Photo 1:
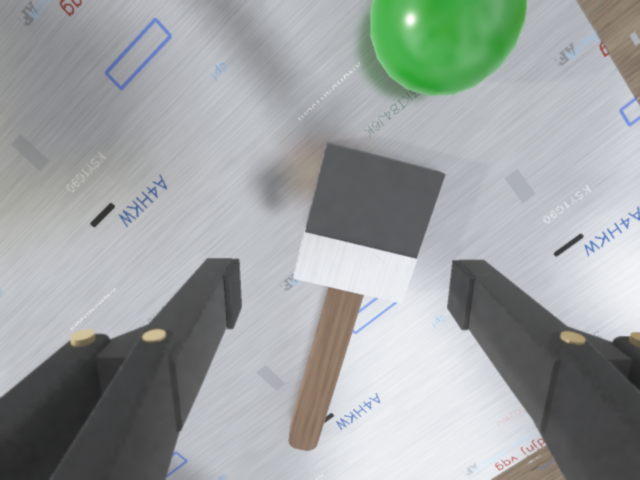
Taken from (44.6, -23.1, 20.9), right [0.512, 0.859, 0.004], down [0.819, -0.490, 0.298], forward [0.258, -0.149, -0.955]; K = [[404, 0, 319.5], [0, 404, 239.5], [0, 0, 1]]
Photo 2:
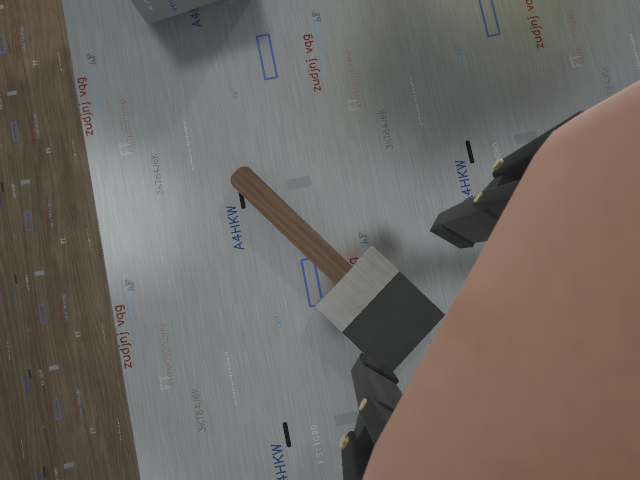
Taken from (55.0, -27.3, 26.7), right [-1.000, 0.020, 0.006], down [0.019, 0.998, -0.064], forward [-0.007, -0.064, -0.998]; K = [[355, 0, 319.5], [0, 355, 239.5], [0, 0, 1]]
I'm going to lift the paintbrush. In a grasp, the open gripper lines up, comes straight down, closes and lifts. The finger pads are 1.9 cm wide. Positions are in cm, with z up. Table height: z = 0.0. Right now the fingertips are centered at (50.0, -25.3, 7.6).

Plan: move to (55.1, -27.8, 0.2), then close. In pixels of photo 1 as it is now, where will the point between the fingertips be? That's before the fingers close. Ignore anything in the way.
(342, 322)

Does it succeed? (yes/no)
yes

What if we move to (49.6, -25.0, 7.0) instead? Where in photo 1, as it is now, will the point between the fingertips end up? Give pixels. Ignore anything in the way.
(343, 263)

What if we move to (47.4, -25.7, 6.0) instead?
(299, 216)

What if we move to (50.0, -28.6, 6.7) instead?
(268, 314)

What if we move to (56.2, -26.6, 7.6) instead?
(392, 421)
